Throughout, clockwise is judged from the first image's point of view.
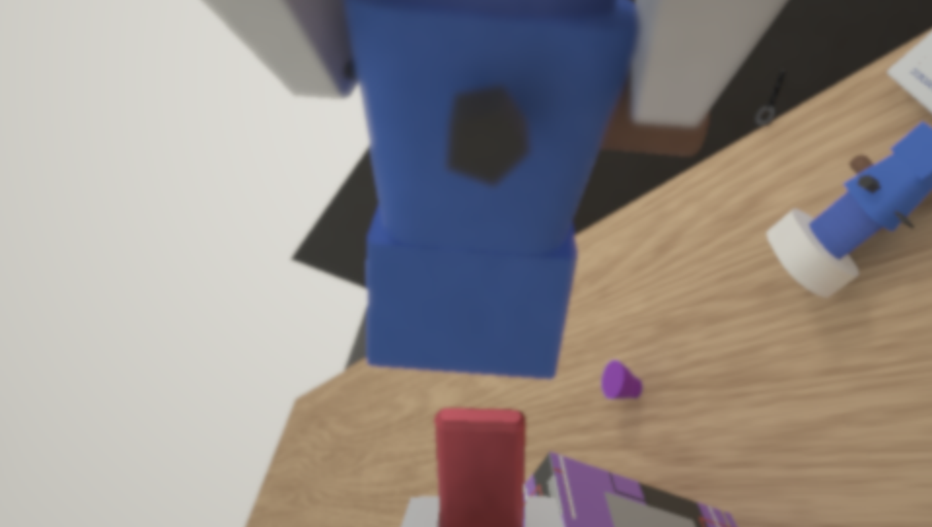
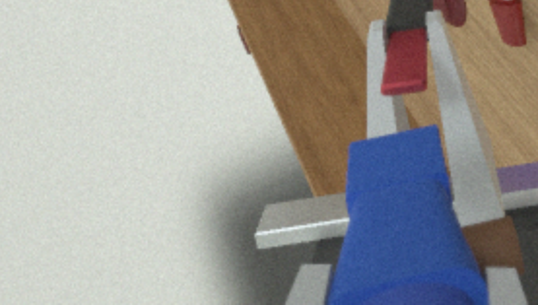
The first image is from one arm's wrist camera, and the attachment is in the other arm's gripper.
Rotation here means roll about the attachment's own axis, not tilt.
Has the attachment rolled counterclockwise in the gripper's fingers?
yes
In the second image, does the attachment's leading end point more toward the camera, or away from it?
away
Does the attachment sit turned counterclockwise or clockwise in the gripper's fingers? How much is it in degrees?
counterclockwise, 10°
